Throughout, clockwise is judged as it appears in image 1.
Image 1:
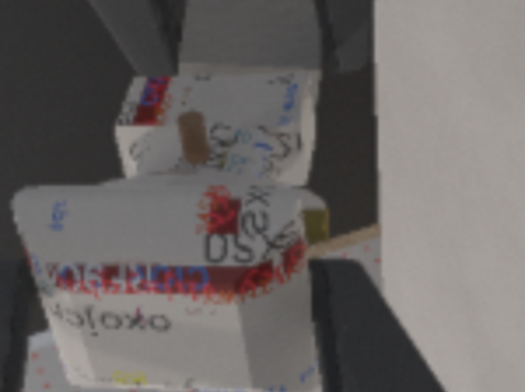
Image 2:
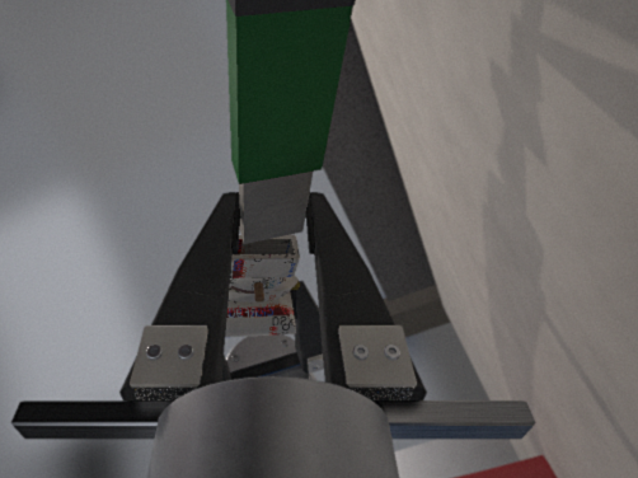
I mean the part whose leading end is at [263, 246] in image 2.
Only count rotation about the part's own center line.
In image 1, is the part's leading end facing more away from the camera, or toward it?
away

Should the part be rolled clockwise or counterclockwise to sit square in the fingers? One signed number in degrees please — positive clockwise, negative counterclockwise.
9
